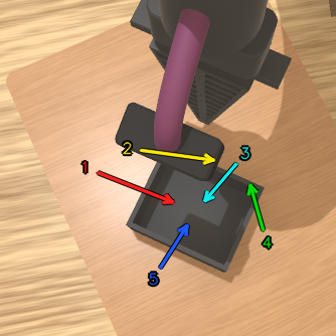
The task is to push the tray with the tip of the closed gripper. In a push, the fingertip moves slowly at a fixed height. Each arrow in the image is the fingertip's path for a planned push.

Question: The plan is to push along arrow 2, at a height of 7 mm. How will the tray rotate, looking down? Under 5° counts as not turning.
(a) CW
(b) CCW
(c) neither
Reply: a

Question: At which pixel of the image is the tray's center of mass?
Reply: (195, 210)

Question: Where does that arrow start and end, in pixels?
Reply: From (141, 150) to (213, 160)
